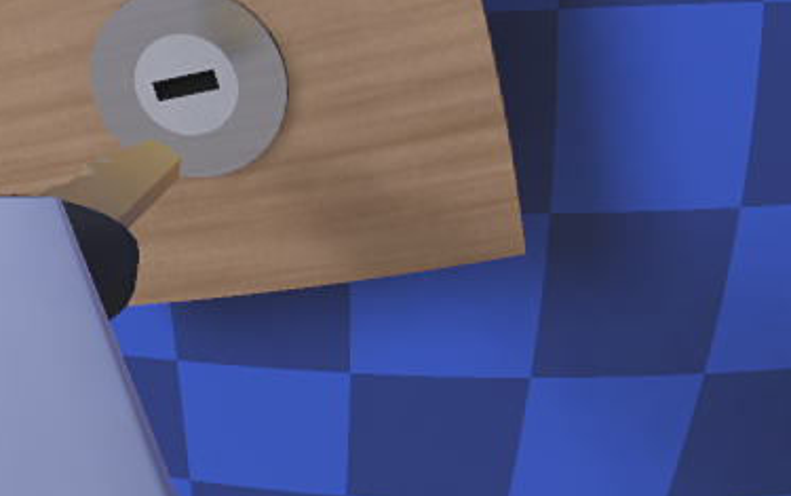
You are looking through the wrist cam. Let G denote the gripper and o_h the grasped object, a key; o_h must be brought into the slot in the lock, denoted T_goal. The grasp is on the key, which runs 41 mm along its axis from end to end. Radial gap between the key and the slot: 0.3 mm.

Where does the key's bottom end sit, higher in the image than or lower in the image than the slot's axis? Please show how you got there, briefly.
Tip at [153, 151], slot at [185, 85]
Gap along the axis ≈ 18.3 mm
Pushed straight in, it lands at [193, 93]
Its miss has a component of 6.7 px down in the image
Scale that way ≈ 6.74 px/mm
Offset = 6.7 / 6.74 = 1.0 mm
So: Lower
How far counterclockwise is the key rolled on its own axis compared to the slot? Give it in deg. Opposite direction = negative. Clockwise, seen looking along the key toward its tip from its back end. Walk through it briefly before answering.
Across its tip, its midline runs from [143, 148] to [164, 153]
Matched to the slot, that would run from [143, 152] to [163, 149]
So it's rolled about 23° clockwise
So: -23
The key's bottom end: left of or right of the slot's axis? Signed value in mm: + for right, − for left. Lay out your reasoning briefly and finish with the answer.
Tip at [153, 151], slot at [185, 85]
Gap along the axis ≈ 18.3 mm
Pushed straight in, it lands at [193, 93]
Its miss has a component of 8.7 px right
Scale that way ≈ 7.14 px/mm
Offset = 8.7 / 7.14 = 1.2 mm
So: 1.2
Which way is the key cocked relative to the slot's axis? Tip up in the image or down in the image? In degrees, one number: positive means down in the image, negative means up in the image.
6
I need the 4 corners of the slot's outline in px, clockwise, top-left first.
[151, 82], [213, 68], [220, 88], [158, 101]
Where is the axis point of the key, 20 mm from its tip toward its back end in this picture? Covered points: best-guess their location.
[81, 213]
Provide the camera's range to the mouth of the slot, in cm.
12.1 cm
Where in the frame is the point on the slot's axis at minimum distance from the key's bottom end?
[144, 141]
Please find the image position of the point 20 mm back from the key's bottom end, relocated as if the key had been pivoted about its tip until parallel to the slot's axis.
[93, 236]
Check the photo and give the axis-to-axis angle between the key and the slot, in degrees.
7 degrees
